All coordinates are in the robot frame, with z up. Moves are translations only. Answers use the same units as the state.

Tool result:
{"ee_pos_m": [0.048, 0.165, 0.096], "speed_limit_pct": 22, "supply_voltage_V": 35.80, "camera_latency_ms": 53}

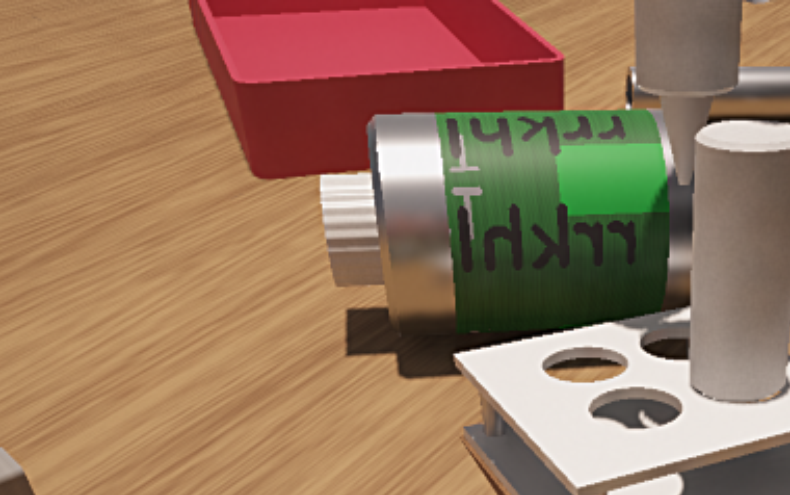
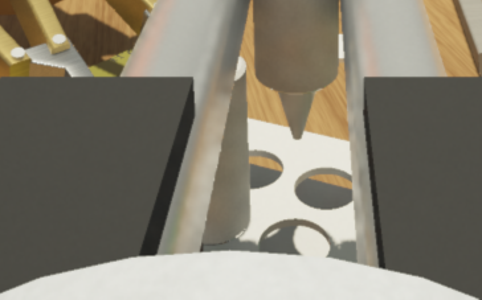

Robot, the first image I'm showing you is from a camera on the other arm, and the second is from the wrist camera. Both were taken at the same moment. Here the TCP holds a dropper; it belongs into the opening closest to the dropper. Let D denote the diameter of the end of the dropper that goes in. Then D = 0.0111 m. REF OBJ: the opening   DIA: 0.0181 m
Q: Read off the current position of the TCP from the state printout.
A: [0.048, 0.165, 0.096]
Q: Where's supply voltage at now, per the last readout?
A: 35.80 V
